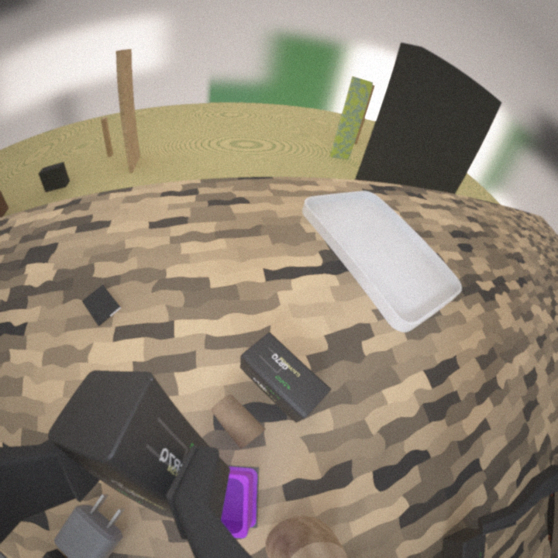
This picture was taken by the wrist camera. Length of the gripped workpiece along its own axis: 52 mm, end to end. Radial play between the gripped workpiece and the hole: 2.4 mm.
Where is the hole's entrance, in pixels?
(211, 504)
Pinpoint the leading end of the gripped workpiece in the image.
(193, 491)
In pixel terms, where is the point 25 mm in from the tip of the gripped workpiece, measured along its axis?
(154, 462)
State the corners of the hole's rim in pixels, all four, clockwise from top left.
(183, 471), (244, 479), (242, 534), (179, 525)
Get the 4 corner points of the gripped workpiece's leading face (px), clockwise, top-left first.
(174, 459), (230, 465), (219, 527), (157, 513)
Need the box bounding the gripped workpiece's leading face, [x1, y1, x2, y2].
[157, 459, 230, 527]
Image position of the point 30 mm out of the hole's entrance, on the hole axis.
(192, 516)
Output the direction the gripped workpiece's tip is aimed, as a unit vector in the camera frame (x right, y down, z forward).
[0.22, 0.88, 0.43]
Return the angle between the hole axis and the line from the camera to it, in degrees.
18
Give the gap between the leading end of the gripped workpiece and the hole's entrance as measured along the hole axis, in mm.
34
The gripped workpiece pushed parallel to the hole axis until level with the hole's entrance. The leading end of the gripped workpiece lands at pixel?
(214, 482)
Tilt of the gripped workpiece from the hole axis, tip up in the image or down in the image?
down
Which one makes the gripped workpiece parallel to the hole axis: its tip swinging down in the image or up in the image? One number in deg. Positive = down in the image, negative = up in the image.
-24
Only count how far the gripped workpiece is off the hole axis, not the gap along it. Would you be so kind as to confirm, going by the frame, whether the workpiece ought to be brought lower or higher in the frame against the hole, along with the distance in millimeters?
Lower, 11 mm
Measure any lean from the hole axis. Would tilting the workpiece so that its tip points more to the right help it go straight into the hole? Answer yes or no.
no
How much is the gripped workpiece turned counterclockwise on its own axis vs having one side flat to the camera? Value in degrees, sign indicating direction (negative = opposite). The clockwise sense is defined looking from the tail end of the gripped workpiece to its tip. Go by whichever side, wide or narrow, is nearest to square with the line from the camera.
23
